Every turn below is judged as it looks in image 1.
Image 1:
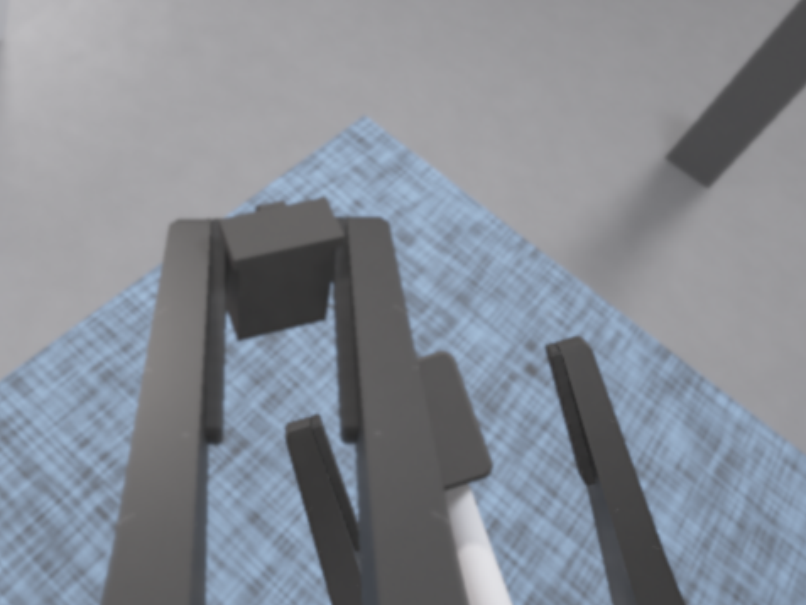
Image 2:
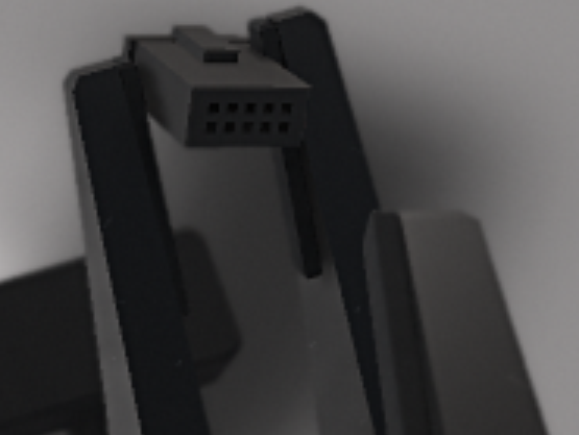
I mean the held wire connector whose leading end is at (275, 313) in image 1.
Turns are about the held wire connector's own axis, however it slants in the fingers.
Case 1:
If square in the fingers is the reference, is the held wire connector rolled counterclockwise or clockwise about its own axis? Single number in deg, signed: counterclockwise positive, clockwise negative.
17
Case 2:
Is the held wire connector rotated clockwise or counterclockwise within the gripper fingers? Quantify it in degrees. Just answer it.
counterclockwise, 17°
